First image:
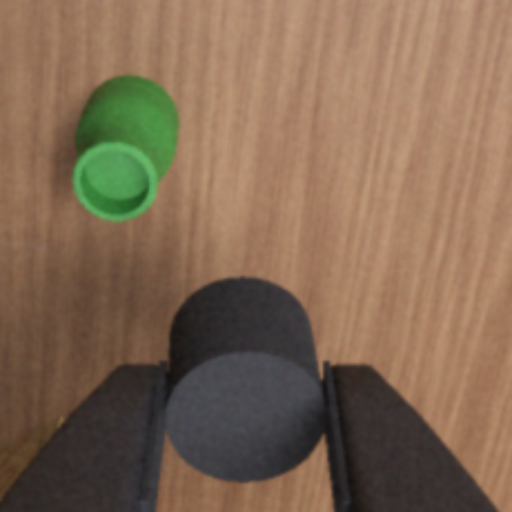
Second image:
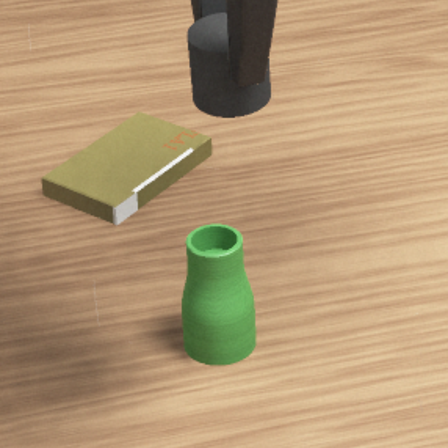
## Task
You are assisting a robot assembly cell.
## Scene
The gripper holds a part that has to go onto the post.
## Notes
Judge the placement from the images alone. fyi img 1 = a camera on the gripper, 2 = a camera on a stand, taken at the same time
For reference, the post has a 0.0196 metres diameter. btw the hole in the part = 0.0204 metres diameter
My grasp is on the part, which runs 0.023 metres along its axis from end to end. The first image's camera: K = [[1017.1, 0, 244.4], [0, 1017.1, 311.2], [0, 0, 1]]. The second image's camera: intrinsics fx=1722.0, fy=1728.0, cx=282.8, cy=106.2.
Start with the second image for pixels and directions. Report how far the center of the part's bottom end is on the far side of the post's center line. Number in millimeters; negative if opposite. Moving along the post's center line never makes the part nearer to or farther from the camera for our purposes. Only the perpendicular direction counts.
-27.2
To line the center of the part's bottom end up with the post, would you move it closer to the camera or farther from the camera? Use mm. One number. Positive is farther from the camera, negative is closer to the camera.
27.2
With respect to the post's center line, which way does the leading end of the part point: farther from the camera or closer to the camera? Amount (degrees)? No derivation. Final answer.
Farther, 2 degrees
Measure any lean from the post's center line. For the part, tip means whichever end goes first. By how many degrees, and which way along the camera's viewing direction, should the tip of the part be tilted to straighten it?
2° toward the camera
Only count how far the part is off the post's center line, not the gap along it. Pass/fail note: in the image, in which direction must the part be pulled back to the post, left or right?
Left
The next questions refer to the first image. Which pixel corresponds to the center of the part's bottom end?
x=240, y=338
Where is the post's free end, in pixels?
x=115, y=183
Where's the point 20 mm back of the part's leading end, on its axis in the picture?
x=245, y=407
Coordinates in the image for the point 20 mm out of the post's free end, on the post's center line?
x=105, y=217
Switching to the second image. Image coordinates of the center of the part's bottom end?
x=232, y=96
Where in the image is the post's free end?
x=214, y=239
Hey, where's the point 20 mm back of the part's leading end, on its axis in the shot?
x=227, y=41
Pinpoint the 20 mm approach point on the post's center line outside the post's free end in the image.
x=211, y=190
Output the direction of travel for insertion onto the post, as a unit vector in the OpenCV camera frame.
[0.03, 0.86, 0.51]
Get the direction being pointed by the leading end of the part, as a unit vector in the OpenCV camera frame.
[0.05, 0.84, 0.54]
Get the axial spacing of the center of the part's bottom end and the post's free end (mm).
72.0 mm
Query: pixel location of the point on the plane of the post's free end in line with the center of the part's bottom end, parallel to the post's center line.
x=241, y=285
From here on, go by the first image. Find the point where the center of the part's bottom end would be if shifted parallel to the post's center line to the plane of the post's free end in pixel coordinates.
x=237, y=183
